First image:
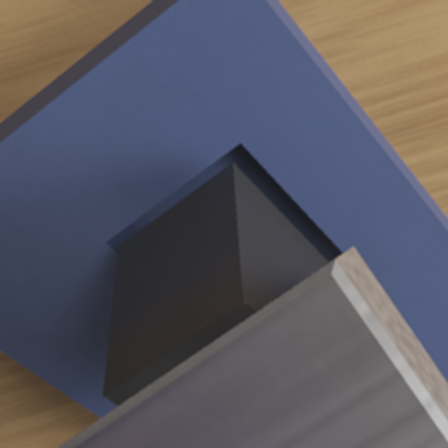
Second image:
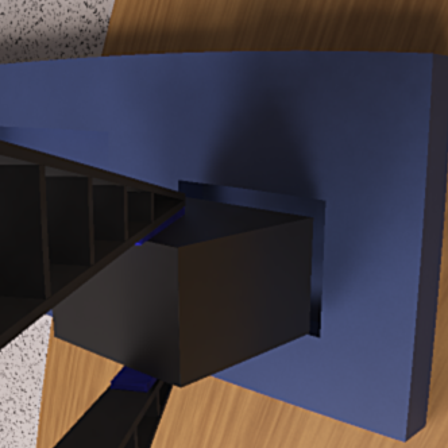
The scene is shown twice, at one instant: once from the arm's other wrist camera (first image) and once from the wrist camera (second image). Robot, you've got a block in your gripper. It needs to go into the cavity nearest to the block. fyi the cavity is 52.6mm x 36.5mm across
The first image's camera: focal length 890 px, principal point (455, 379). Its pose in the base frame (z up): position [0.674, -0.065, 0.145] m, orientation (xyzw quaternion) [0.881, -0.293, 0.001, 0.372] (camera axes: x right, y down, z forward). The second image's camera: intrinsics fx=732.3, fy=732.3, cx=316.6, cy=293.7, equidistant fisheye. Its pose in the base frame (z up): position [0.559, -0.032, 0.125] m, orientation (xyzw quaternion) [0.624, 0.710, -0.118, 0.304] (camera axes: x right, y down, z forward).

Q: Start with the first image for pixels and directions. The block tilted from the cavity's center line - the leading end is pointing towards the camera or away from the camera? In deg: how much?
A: 0.2 degrees towards
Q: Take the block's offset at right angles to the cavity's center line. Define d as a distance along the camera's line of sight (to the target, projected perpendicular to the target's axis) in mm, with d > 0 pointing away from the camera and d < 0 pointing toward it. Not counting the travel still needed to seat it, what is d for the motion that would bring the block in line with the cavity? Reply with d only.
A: 2.7
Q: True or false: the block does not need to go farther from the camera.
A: False
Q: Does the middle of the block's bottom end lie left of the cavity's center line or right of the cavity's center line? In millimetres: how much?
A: 1.2 mm left
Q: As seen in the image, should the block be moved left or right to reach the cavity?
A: Right
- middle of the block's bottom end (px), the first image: (251, 276)
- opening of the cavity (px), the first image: (256, 274)
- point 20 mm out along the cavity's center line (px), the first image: (262, 328)
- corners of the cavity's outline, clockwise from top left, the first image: (105, 242), (240, 142), (388, 302), (269, 380)
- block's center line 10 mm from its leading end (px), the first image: (253, 303)
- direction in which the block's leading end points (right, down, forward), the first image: [-0.22, -0.66, 0.72]
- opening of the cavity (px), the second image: (244, 254)
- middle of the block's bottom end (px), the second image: (241, 261)
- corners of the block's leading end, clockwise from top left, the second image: (181, 196), (313, 217), (309, 333), (182, 298)
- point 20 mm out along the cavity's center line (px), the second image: (194, 268)
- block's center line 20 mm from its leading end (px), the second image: (189, 275)
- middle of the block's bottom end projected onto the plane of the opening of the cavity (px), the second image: (252, 258)
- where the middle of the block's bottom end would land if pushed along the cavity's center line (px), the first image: (250, 264)
